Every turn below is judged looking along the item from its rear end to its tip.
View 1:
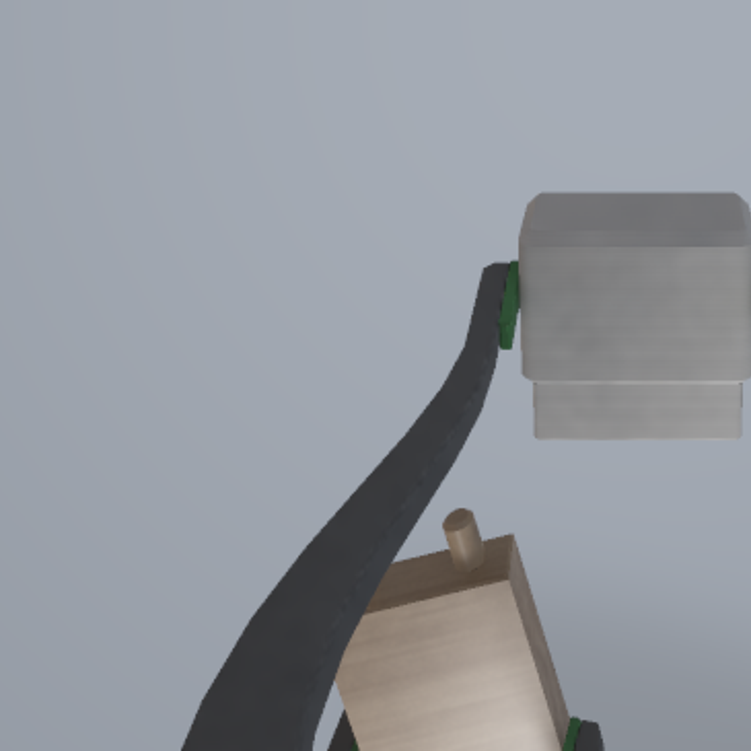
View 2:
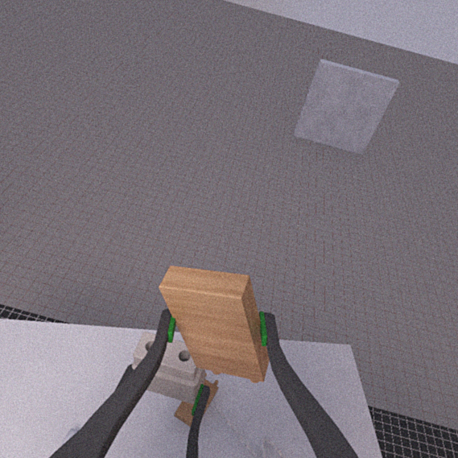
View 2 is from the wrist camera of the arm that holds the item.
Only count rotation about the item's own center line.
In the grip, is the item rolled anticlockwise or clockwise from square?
Clockwise
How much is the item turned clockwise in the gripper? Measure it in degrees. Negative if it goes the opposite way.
17
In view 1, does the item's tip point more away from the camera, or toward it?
Toward
